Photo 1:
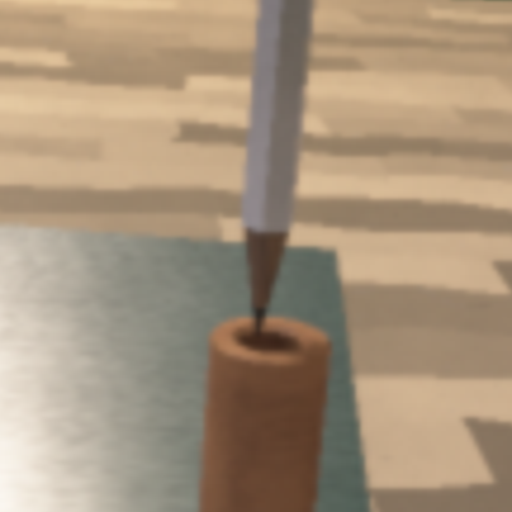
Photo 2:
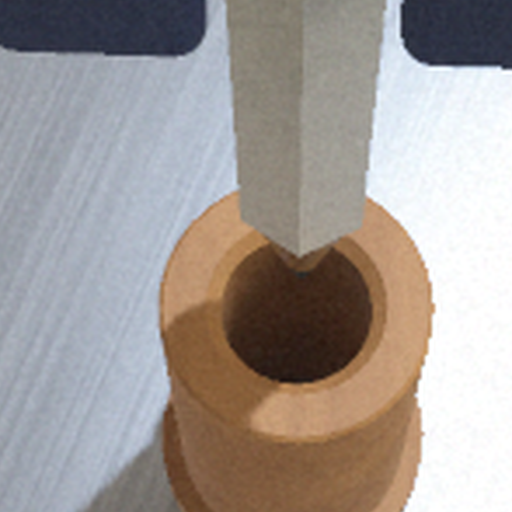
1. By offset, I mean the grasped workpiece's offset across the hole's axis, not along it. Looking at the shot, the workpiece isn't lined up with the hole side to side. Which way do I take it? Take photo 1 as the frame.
Right
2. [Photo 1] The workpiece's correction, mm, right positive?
2 mm
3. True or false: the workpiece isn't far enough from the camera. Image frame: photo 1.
True
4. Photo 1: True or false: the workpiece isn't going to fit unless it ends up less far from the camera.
False
